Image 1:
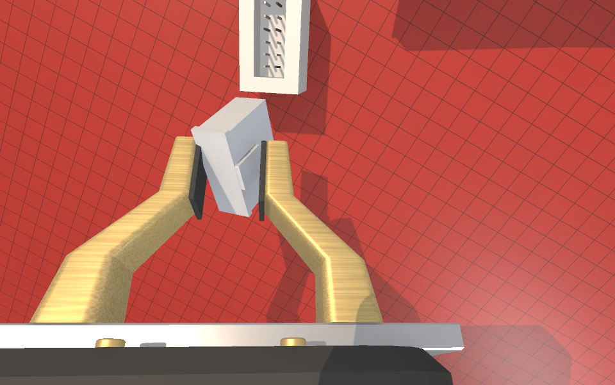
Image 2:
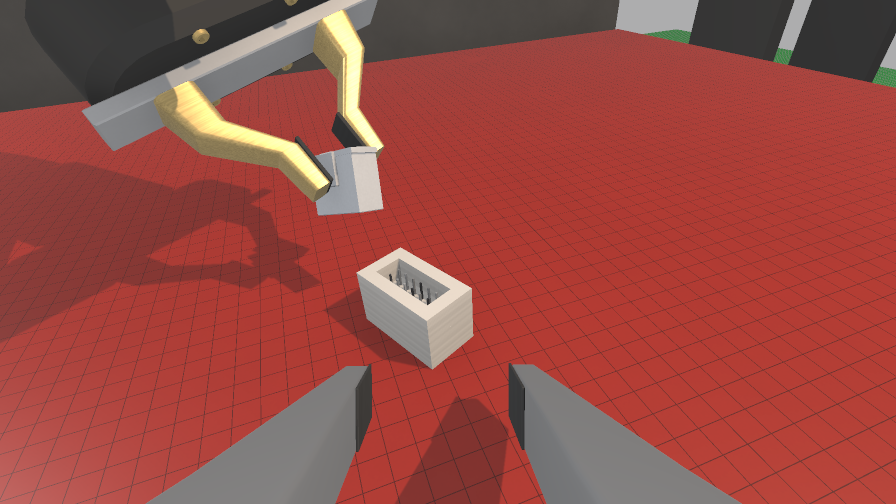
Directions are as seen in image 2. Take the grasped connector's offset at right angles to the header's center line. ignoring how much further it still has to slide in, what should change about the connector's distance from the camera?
make it closer
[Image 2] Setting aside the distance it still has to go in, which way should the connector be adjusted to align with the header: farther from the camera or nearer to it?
Nearer
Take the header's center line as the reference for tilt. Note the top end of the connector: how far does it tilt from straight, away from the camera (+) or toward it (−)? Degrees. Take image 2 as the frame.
27°
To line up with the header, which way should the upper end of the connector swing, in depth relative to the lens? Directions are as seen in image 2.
Toward the lens
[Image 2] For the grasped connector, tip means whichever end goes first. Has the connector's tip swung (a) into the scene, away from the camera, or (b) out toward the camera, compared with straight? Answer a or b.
b
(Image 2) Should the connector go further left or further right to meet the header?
right
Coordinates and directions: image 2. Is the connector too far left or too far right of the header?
left
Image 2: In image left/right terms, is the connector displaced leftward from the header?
Yes
